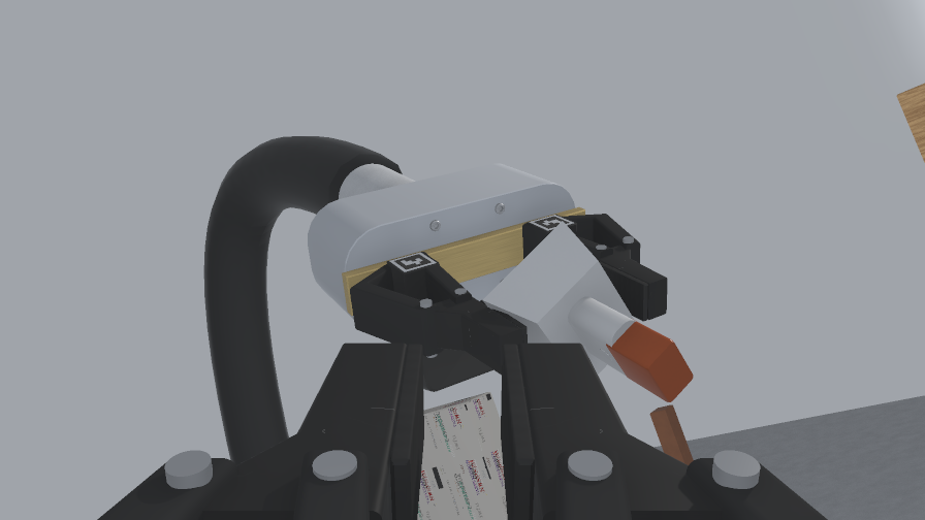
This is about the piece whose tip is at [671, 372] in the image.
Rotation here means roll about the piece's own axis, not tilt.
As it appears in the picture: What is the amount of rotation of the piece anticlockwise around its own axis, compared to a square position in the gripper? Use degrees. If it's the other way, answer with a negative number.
30.6
